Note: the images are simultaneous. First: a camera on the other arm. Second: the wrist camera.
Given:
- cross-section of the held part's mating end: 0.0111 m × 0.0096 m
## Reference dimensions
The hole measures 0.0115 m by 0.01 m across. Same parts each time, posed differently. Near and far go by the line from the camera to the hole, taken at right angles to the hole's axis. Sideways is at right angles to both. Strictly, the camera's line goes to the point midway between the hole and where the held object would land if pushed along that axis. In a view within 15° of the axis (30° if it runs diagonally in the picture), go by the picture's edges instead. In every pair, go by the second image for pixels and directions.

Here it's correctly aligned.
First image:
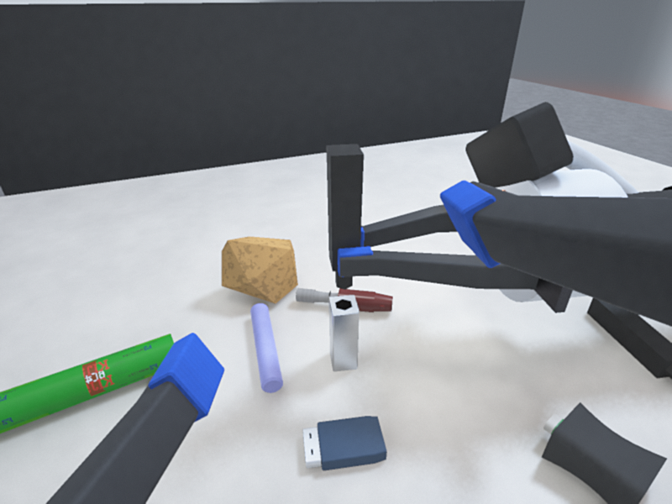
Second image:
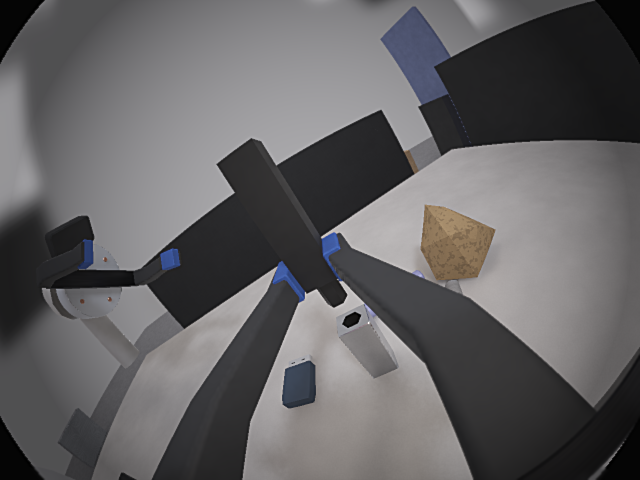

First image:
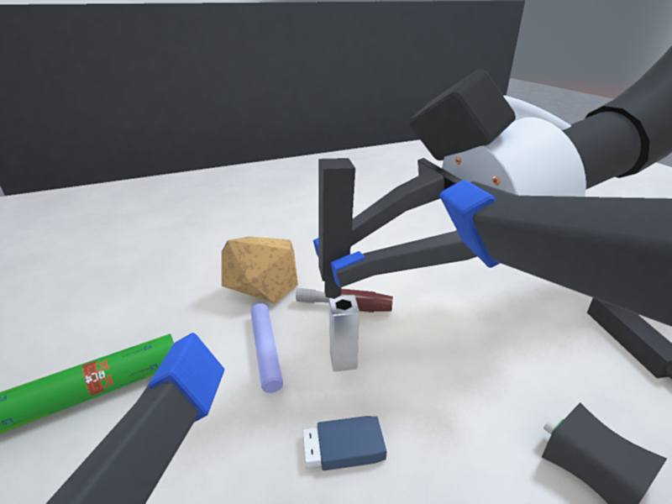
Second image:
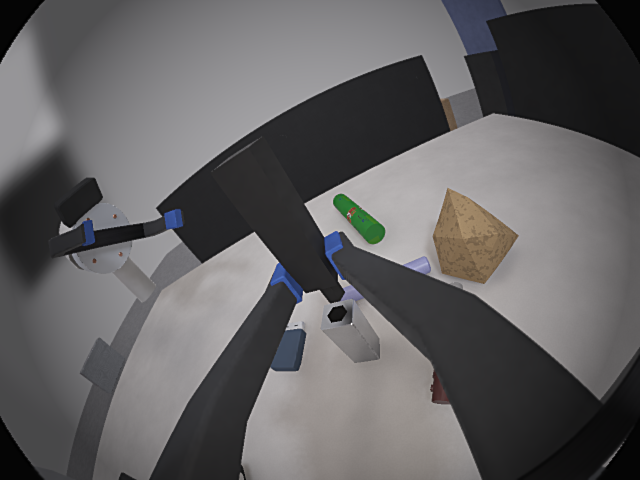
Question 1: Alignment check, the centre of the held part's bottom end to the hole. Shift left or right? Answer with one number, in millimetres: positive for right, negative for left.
-5.2

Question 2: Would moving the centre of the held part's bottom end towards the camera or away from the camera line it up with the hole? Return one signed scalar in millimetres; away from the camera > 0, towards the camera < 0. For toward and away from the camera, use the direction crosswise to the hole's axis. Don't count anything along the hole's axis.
-4.4

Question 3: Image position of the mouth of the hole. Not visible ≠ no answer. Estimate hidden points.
(337, 313)

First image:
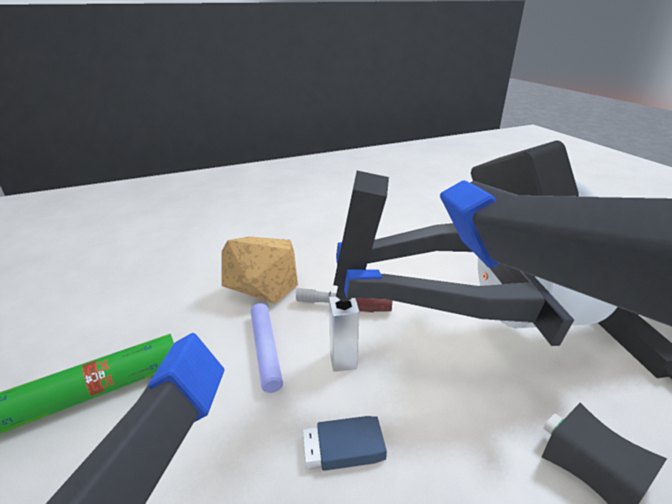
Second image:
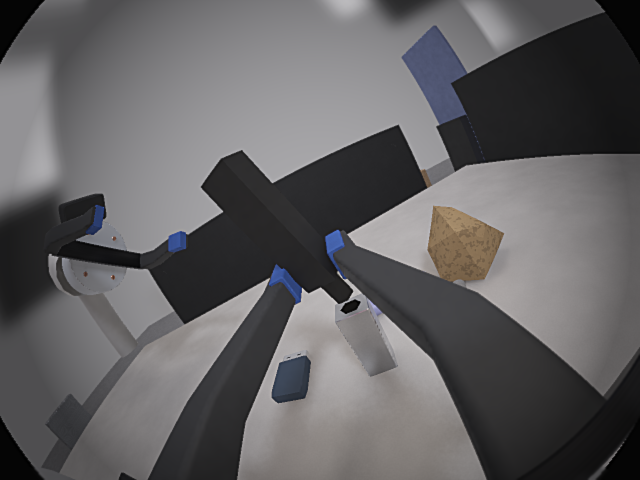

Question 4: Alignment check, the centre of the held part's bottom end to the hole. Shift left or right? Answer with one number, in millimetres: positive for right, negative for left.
-0.1

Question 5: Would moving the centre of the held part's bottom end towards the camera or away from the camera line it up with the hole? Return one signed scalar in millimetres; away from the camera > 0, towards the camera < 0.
+0.1

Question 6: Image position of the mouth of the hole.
(350, 306)

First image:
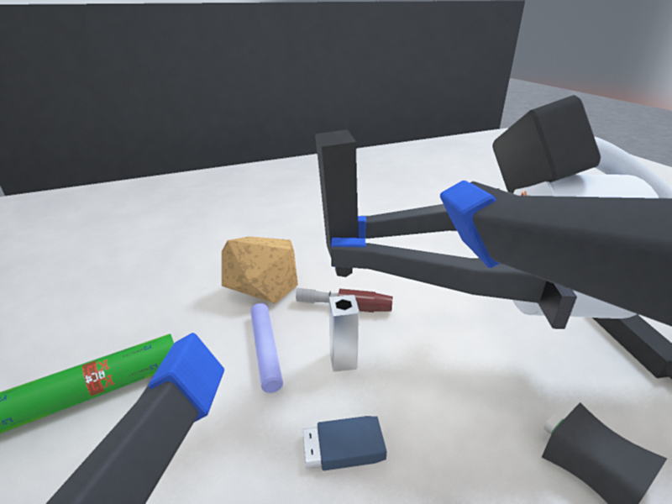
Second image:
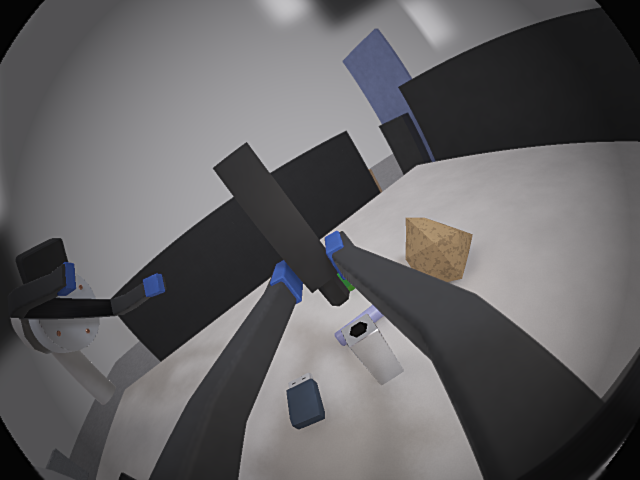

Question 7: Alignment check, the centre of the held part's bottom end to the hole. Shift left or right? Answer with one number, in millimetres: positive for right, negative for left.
-1.6

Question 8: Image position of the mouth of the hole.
(358, 329)

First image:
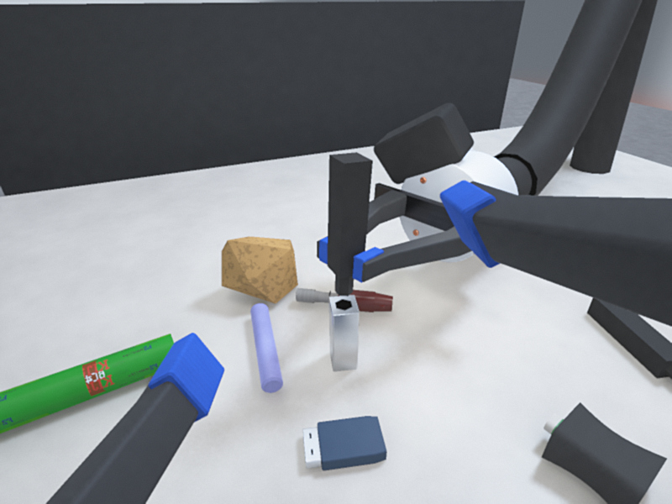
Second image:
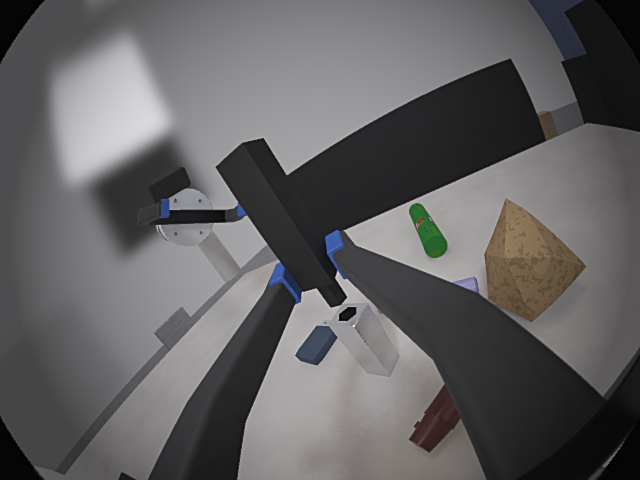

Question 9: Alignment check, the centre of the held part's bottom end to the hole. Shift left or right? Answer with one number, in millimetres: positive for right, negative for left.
+0.1

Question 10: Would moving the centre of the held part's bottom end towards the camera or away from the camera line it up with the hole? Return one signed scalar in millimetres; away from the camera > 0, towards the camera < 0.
-0.1

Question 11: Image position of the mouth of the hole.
(347, 313)

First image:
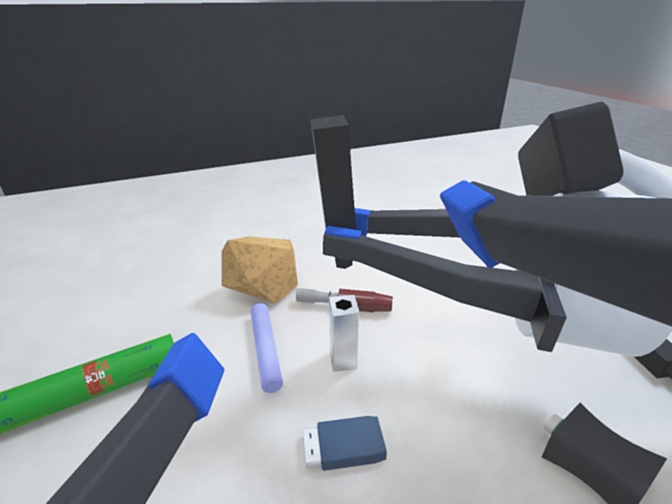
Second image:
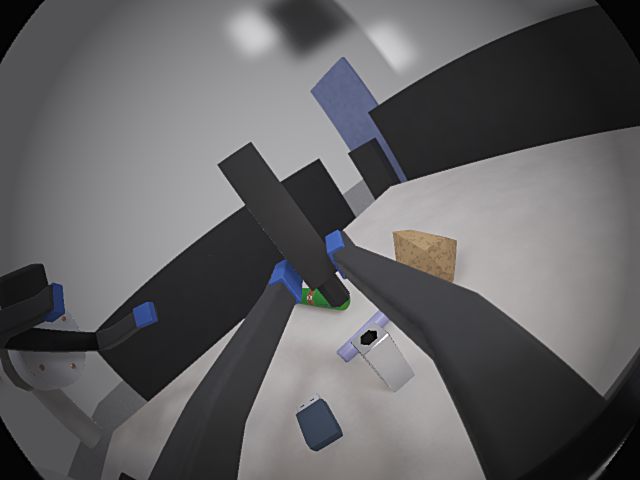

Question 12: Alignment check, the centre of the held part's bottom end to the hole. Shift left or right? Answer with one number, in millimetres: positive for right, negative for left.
+0.1

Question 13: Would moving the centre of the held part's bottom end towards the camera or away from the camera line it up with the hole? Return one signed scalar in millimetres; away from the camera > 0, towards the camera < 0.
0.0

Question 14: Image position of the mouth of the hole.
(368, 337)
